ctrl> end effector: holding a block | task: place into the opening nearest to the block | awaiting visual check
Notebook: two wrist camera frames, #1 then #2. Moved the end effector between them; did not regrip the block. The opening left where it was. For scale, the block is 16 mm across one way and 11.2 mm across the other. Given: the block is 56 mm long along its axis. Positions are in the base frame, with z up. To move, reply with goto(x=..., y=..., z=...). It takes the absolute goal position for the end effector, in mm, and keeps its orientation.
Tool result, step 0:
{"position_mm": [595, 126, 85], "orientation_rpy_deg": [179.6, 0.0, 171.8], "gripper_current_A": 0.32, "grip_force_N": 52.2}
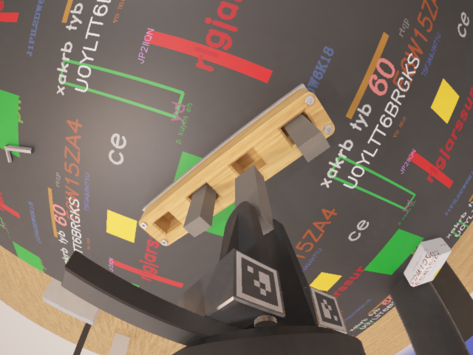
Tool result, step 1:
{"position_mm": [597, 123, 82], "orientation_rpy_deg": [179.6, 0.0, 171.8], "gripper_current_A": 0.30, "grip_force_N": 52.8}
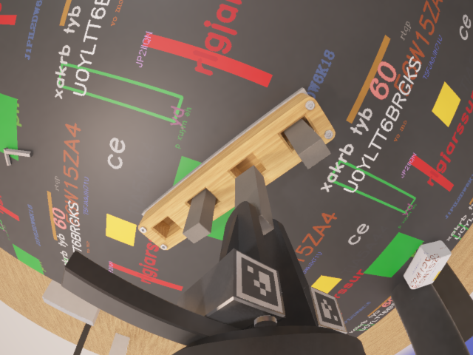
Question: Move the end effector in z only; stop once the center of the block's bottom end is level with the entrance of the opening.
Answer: goto(x=597, y=123, z=71)

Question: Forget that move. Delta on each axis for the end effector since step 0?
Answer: [2, -3, -3]
